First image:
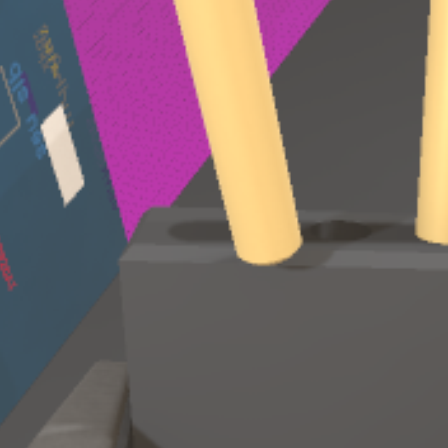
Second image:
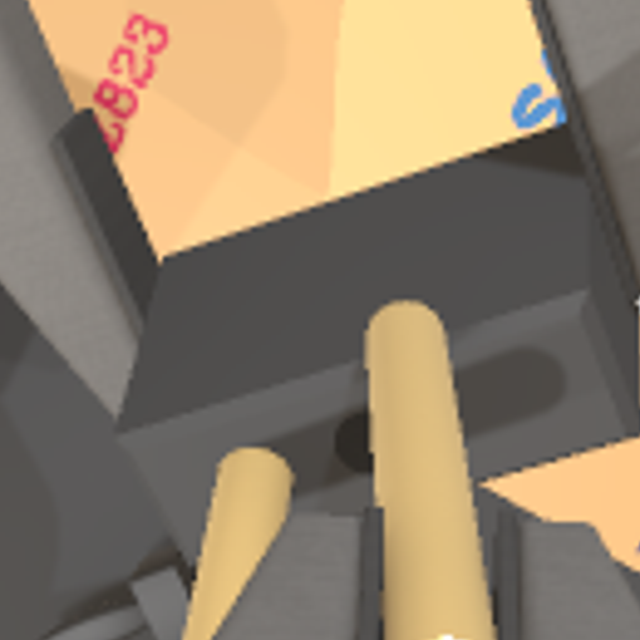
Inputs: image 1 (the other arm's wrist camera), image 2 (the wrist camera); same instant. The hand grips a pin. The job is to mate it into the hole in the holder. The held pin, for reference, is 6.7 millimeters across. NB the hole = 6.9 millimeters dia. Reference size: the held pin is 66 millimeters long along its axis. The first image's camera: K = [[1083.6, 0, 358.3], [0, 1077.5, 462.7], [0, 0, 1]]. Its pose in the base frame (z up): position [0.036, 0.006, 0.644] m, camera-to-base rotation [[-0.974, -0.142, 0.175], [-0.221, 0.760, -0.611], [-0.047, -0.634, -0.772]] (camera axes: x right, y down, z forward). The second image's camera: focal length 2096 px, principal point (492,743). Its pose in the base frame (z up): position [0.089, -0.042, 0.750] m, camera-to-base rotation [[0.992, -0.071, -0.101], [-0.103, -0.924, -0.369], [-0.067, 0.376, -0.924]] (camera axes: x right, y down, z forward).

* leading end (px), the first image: (270,251)
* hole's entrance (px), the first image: (340,230)
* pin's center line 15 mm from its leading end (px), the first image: (238,110)
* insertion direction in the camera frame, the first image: [-0.03, 0.86, 0.51]
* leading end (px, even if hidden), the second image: (405,337)
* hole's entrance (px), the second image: (372,444)
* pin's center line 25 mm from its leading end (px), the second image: (417,441)
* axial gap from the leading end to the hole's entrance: 0.8 mm
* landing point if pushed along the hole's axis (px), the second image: (406,332)
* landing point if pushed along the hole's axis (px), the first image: (270,259)
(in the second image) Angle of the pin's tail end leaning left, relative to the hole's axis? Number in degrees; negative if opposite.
-4
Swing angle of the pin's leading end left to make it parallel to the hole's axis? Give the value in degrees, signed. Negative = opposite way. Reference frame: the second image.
-4
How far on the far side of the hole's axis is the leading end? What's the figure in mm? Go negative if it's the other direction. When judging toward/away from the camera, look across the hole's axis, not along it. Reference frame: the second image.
-11.8
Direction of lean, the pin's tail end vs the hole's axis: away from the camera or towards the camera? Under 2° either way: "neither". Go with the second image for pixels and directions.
towards
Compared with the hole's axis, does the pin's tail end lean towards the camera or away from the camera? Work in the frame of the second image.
towards
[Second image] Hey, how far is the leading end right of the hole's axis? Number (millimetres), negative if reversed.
1.8
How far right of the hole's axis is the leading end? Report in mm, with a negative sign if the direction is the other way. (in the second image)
1.8
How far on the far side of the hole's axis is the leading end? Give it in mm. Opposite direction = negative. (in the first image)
-9.4
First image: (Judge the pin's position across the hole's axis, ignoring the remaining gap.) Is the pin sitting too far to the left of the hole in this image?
Yes
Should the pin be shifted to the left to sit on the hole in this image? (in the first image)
No
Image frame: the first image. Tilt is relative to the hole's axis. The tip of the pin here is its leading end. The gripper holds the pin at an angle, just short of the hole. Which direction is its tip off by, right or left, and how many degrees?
Right, 10 degrees
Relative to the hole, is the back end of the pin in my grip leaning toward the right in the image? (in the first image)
No
